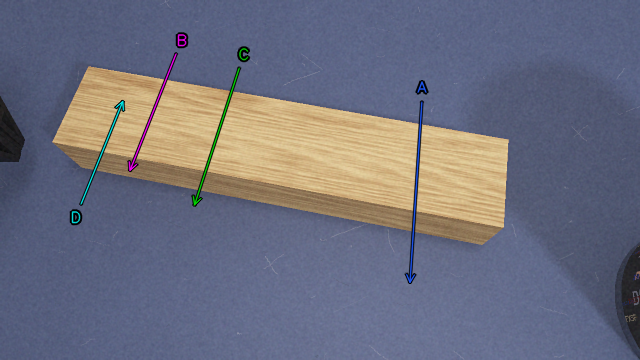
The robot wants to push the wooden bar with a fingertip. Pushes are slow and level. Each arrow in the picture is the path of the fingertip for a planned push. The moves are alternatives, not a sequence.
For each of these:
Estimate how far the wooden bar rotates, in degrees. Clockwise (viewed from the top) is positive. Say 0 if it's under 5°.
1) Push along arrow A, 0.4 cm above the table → 37
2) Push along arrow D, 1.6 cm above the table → 19
